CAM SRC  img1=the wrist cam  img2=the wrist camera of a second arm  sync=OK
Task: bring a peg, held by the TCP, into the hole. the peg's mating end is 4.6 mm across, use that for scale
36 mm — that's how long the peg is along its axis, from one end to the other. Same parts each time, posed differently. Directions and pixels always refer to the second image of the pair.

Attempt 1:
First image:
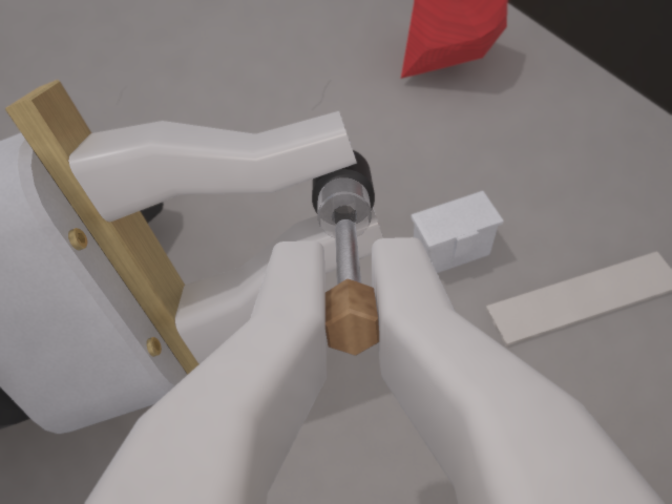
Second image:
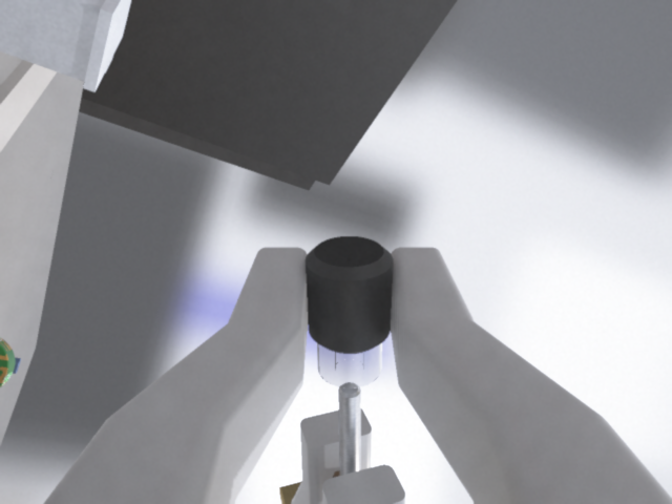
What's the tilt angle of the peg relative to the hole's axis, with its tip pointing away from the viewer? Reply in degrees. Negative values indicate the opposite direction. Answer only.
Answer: 0.0
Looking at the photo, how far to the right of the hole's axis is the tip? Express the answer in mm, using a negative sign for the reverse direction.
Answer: 0
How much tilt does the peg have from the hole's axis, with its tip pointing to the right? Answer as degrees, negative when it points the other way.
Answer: 0.0

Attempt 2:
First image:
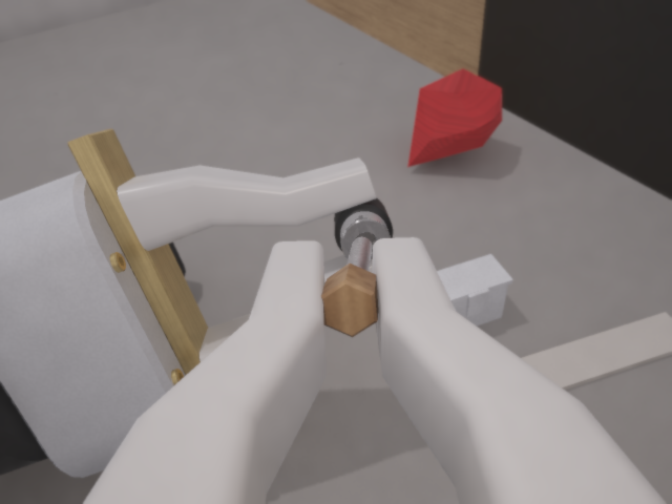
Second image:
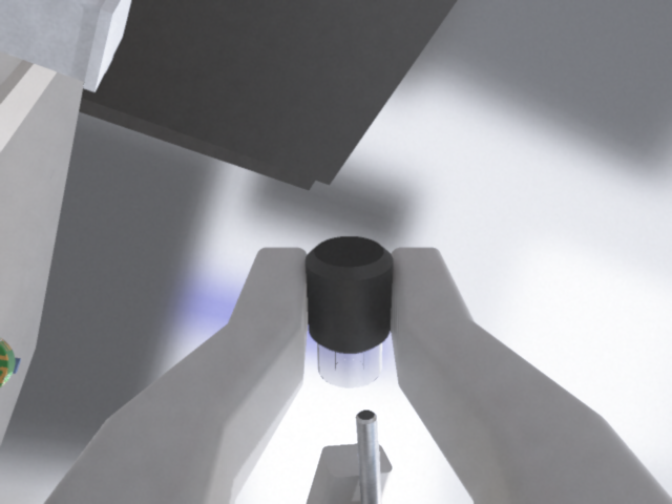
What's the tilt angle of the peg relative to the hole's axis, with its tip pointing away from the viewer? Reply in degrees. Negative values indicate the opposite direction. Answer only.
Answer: 5.8
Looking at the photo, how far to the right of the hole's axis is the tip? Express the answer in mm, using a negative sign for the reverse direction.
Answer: 3
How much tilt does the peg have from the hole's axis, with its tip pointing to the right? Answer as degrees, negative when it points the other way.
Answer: -3.4

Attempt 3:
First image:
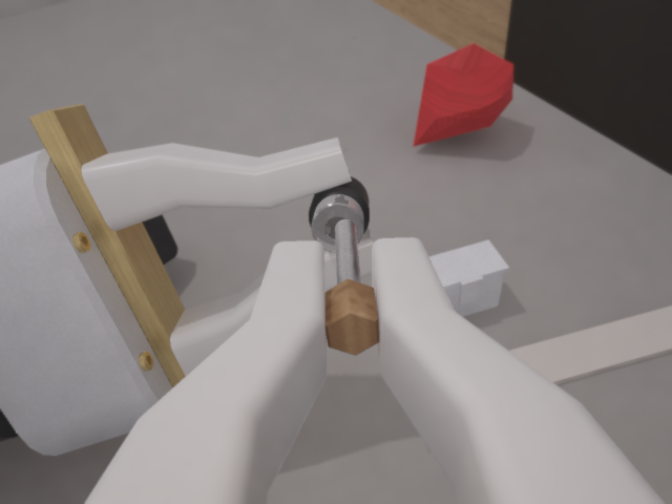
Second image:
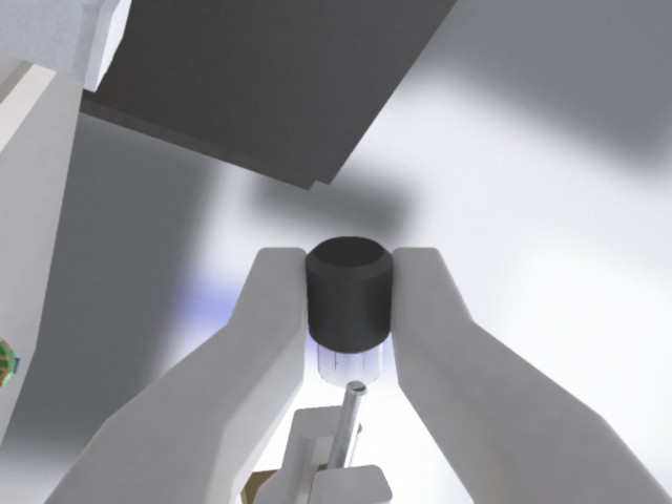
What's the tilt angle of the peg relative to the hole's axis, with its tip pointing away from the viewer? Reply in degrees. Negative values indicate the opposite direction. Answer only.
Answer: 0.6
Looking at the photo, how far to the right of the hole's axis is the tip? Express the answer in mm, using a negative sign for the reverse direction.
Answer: 2
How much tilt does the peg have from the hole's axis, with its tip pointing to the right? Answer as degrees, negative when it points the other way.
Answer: 11.3

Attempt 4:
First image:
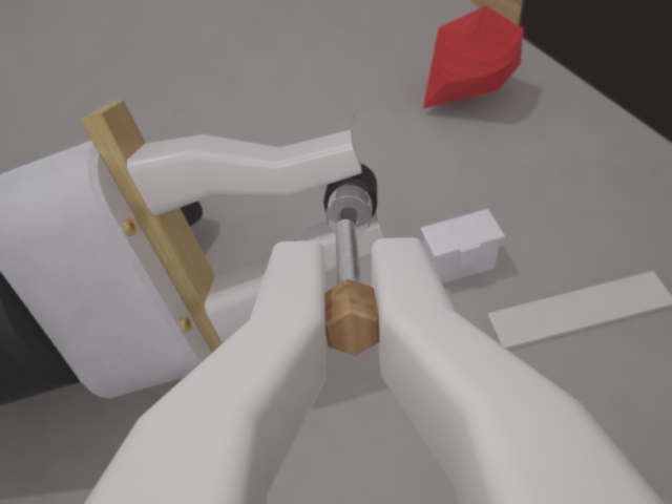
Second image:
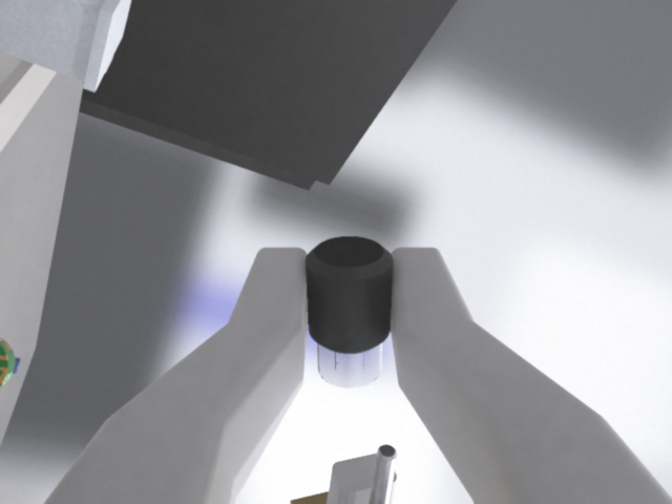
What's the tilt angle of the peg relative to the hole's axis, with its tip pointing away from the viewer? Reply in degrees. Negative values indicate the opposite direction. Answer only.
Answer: -3.1
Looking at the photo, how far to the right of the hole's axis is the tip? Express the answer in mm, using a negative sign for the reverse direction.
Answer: 8
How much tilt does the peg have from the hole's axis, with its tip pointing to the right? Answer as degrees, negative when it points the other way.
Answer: 4.9

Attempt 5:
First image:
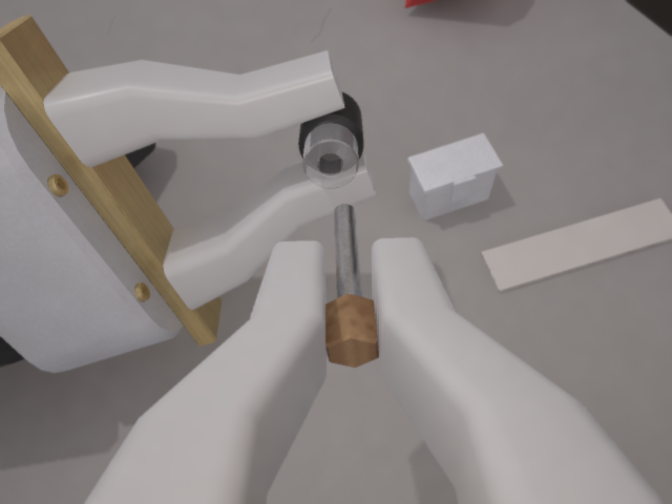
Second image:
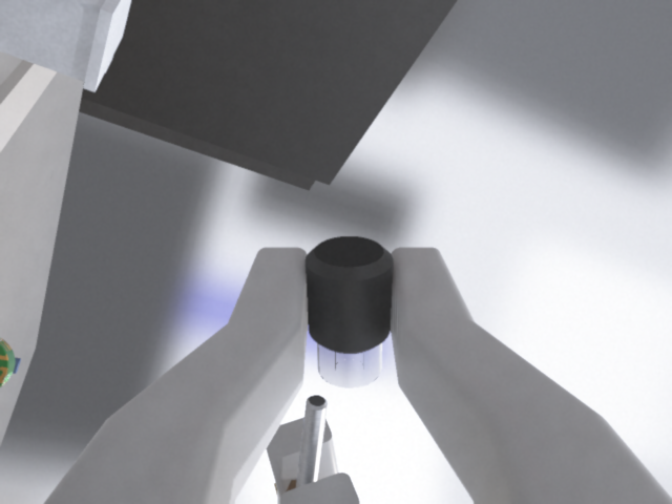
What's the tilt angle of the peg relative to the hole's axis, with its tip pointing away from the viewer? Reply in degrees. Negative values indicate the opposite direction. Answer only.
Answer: 0.5
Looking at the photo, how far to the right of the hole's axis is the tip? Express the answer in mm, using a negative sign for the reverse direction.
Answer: -7
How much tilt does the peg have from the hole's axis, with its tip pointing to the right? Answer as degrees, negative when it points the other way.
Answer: 7.4

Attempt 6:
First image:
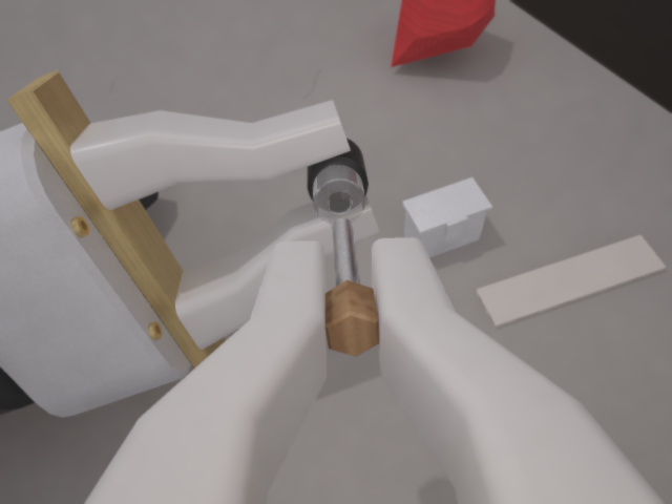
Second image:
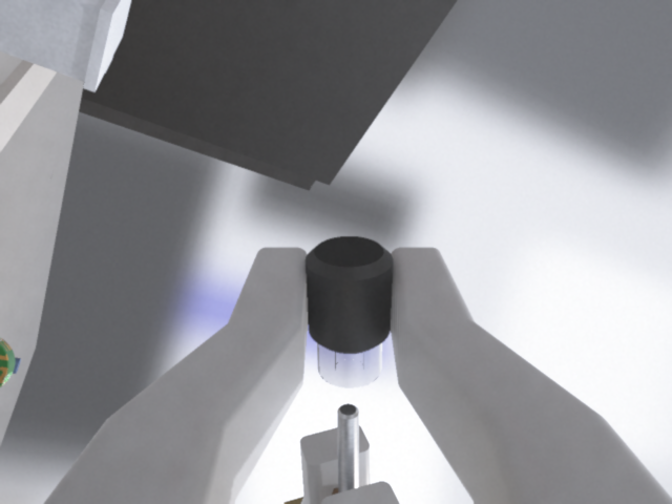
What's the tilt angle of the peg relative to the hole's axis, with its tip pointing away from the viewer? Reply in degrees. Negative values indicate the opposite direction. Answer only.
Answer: 0.0
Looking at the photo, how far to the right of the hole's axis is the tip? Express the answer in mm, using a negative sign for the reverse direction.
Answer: 0
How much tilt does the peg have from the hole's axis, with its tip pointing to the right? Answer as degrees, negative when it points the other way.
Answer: 0.0
